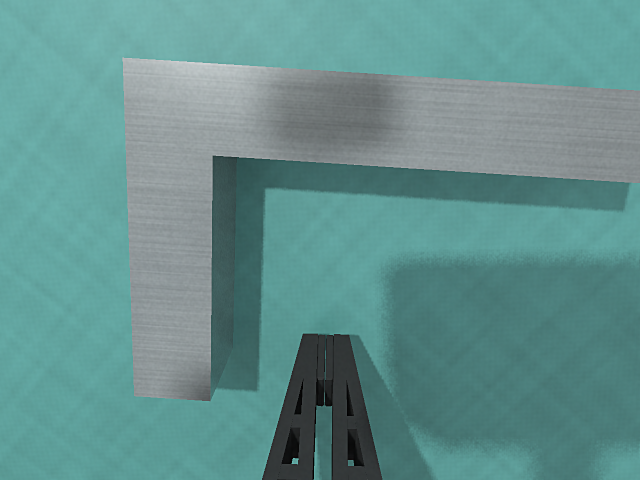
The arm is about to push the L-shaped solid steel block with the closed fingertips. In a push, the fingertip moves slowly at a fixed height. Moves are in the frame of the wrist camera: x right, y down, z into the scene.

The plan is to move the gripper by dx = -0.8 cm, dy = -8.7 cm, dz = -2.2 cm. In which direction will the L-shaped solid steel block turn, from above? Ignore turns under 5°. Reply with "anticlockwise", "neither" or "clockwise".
neither

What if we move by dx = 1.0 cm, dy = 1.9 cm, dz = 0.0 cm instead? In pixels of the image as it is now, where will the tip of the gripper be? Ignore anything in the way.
[359, 416]
